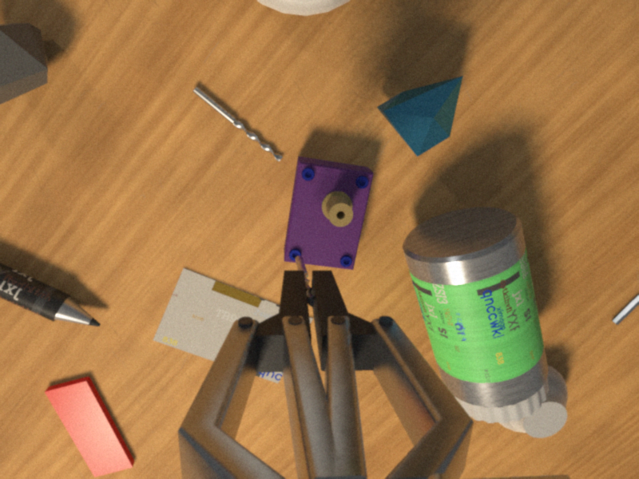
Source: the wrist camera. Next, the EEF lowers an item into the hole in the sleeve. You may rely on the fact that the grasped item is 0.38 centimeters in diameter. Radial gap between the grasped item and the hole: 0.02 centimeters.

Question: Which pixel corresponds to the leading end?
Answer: [299, 259]
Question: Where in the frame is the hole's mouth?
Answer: [340, 215]
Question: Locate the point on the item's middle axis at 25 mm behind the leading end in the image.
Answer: [303, 275]
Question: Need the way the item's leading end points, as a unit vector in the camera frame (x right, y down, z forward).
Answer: [-0.13, -0.23, 0.96]
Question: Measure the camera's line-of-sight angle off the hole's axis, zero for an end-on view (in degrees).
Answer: 19 degrees
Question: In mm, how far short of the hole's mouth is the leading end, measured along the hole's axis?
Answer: 11.2 mm
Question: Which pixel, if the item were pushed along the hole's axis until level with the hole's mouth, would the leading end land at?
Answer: [298, 250]
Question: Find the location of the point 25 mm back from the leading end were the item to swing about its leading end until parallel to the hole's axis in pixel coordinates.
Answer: [301, 281]
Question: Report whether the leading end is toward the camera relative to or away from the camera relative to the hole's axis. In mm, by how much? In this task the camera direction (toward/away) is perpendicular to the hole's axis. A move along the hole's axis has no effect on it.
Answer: away, 13.3 mm
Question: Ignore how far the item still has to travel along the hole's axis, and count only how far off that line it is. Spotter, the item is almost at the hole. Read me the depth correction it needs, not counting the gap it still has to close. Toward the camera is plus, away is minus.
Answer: +13.3 mm
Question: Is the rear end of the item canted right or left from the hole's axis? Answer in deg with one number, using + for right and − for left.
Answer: 4
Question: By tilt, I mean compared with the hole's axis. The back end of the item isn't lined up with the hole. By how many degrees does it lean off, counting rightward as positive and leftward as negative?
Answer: +4°
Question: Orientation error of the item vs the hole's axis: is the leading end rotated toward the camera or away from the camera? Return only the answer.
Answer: away
